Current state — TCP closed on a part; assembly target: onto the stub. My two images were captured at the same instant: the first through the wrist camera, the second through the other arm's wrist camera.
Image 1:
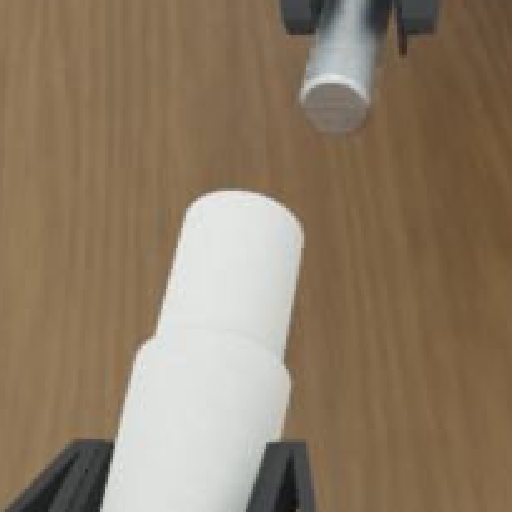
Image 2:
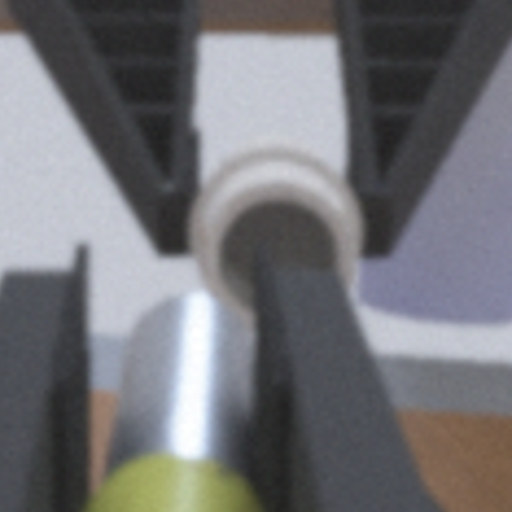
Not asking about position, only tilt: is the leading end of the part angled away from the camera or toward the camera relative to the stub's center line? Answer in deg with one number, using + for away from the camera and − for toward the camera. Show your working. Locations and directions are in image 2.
Leading end at (278, 258)
50 mm back along its center line: (272, 206)
If it were straight, that would be at (272, 154)
The difference has a component of 51.7 px away from the camera
At about 8.83 px/mm, that's 51.7 / 8.83 = 5.9 mm
Its rear end leans asin(5.9 / 50) = 7° that way, so its leading end points toward the camera
Final answer: -7
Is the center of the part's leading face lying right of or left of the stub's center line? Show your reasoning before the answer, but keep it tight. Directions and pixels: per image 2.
Leading end at (278, 258), stub at (189, 354)
Gap along the axis ≈ 27.8 mm
Pushed straight on, it lands at (283, 339)
Its miss has a component of 93.1 px right
Scale that way ≈ 12.6 px/mm
Offset = 93.1 / 12.6 = 7.4 mm
Final answer: Right
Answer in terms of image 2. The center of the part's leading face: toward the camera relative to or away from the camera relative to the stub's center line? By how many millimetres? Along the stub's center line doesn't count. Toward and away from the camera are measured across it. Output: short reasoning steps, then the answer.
Image 2: leading end at (278, 258), stub at (189, 354)
Image 1: leading end at (244, 230), stub at (335, 108)
Let g be the gap along the axis, d the offset away from image 2's camera, and s the offset to the right in image 2
s ≈ 7.4 mm
In image 2 it looks 9.3 mm out along the axis: 0.27 g - 0.96 d + 0.07 s = 9.3
In image 1 it looks 17.1 mm out along the axis: 0.59 g + 0.77 d + 0.24 s = 17.1
Solving: g = 27.7 mm, d = -1.3 mm
Final answer: 1.3 mm toward
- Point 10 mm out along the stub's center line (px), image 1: (325, 152)
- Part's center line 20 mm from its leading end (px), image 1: (217, 360)
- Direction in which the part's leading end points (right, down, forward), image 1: [0.01, -0.80, 0.60]
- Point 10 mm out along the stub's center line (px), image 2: (192, 322)
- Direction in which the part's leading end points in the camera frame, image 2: [-0.02, 0.09, -1.00]
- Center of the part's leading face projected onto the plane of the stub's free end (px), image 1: (280, 100)
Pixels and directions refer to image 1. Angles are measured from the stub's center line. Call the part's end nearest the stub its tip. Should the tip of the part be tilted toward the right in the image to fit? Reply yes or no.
yes
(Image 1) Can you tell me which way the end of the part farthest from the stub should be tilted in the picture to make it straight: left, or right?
Left
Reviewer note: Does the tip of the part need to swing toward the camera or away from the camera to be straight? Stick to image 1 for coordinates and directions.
The tip needs to swing 6° away from the camera.
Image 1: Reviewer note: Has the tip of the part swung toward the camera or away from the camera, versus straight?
The tip has swung 6° toward the camera.
